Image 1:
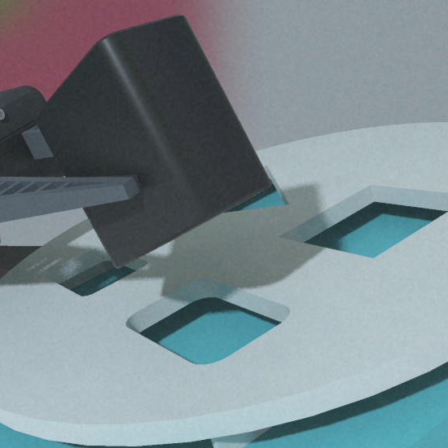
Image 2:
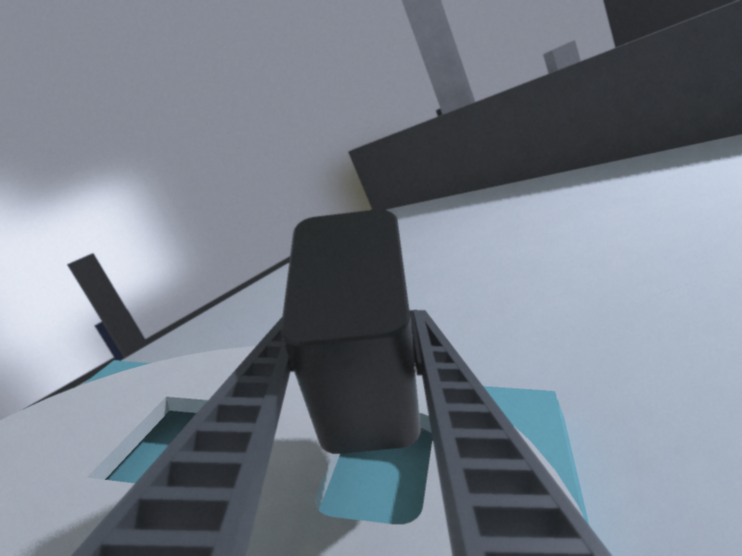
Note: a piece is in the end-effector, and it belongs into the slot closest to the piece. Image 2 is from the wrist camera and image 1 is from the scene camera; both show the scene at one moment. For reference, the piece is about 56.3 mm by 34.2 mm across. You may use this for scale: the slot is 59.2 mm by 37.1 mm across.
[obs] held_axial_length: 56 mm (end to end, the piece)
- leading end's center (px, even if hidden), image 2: (367, 381)

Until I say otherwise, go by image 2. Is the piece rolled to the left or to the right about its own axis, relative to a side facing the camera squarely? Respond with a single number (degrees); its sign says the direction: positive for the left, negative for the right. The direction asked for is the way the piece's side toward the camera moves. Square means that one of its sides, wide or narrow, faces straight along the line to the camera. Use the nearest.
7
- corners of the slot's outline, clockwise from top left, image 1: (118, 322), (200, 276), (300, 310), (205, 370)

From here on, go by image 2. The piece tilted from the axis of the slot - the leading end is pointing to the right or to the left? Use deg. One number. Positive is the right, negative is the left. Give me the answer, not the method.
5

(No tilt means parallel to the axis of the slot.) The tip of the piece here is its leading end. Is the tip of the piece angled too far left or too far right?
Too far right
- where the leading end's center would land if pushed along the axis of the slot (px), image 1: (219, 313)
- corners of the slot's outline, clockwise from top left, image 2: (351, 407), (436, 413), (420, 527), (308, 513)
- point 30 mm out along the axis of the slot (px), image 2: (376, 390)

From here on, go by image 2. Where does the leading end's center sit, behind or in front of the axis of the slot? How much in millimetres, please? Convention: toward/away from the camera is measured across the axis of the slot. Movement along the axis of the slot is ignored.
5 mm behind

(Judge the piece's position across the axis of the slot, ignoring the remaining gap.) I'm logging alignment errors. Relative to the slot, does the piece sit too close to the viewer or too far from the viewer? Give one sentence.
It sits too far from the viewer.
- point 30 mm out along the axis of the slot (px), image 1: (174, 236)
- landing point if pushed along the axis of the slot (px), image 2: (371, 449)
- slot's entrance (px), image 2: (380, 457)
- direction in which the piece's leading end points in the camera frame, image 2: [0.11, 0.74, 0.67]

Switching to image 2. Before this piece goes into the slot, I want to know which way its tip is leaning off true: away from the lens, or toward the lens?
Away from the lens

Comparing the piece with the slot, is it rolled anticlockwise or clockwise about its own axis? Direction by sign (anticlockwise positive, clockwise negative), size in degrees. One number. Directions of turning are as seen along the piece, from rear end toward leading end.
12

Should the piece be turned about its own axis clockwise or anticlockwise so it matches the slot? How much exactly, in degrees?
12° clockwise
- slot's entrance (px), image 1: (202, 316)
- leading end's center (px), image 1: (190, 229)

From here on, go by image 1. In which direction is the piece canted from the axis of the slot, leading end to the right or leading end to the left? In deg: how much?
9° right

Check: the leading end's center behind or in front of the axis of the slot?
in front
